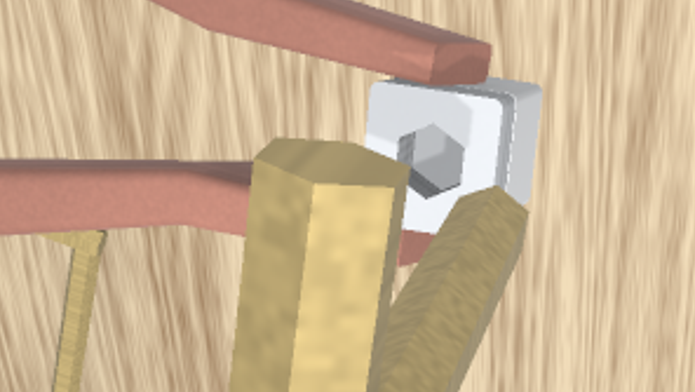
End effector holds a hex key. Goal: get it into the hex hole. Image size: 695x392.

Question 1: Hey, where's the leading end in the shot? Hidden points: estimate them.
[491, 221]

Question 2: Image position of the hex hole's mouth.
[429, 161]

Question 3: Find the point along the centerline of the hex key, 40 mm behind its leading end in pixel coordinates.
[416, 364]

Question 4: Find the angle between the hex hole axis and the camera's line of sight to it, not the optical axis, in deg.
12°

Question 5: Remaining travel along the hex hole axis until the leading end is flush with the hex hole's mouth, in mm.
Unclear from nearly end-on: probably 23 to 45 mm. A look from the side would settle it.

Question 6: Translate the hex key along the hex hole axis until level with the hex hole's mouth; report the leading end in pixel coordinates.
[526, 193]

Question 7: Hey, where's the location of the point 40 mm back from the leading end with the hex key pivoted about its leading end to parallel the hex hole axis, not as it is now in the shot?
[415, 284]

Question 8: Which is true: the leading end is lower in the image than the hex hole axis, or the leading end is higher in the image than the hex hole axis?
Lower

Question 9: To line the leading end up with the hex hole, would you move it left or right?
Left

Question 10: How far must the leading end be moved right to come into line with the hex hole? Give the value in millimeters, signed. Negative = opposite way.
-11.3

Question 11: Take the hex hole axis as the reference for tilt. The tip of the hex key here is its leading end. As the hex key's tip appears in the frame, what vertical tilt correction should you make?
Tip tilted down

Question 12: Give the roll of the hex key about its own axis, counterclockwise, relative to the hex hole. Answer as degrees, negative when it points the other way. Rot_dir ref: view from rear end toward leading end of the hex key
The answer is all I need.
-4

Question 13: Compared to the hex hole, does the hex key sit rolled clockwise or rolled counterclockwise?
Clockwise
